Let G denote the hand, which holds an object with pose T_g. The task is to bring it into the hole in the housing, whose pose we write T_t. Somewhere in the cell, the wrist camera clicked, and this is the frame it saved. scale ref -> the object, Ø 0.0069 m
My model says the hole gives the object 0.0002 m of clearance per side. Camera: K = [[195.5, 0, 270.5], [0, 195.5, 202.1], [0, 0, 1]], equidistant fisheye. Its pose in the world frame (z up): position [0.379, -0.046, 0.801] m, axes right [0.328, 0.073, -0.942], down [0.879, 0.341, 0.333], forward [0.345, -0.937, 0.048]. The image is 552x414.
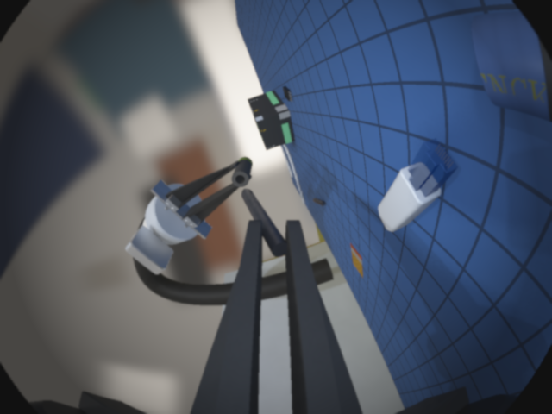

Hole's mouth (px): (240, 179)
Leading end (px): (245, 191)
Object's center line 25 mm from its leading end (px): (257, 210)
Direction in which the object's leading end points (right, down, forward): [-0.34, -0.42, 0.84]
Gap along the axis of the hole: 28.5 mm
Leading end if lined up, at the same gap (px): (233, 199)
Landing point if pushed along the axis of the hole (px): (250, 172)
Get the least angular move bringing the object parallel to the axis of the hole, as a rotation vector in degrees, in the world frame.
[20, -4, 1]
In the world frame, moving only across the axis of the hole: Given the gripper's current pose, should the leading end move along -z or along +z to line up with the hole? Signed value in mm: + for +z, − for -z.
8.9
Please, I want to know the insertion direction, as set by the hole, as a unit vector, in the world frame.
[-0.18, -0.97, -0.14]
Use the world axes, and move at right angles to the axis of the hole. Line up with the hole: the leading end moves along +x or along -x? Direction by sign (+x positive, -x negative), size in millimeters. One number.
2.5
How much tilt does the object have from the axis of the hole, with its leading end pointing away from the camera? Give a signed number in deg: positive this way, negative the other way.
11
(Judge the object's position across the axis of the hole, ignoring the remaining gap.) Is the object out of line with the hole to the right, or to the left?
right
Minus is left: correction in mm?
-5.7 mm
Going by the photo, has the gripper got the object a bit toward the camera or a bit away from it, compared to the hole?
A bit toward the camera, 7.5 mm.
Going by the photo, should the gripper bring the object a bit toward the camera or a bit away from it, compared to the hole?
A bit away from the camera, 7.5 mm.
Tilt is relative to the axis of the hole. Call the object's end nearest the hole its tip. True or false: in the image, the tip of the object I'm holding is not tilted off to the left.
False
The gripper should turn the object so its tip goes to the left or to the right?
So the tip goes to the right.
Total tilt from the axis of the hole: 20°
